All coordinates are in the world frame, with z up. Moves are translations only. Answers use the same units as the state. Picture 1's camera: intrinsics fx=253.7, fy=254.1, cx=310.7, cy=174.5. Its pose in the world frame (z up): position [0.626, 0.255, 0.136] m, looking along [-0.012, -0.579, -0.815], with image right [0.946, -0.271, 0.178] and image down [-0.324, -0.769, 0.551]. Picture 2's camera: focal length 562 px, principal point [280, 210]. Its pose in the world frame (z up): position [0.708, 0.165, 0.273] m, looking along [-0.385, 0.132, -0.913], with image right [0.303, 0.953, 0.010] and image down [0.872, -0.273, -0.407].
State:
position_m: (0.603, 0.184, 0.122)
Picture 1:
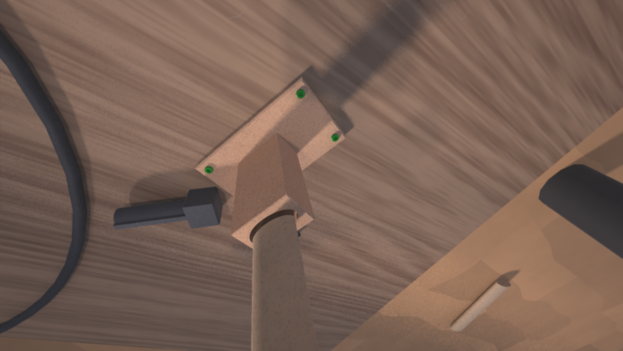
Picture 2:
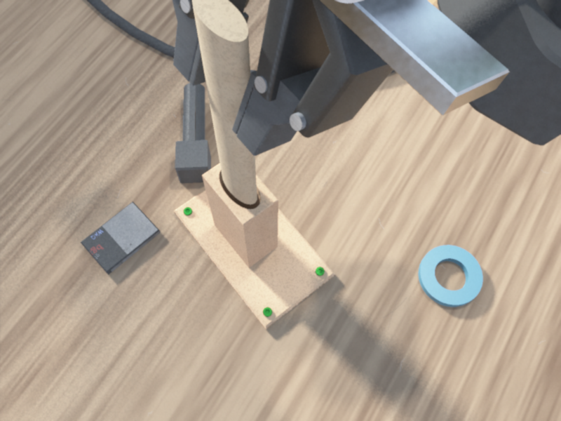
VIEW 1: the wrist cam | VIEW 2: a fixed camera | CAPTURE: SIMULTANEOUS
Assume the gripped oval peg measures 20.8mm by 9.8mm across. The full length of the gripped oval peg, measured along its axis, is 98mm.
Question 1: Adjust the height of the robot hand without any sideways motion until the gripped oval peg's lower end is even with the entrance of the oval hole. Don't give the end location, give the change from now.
(0.000, 0.000, -0.002)
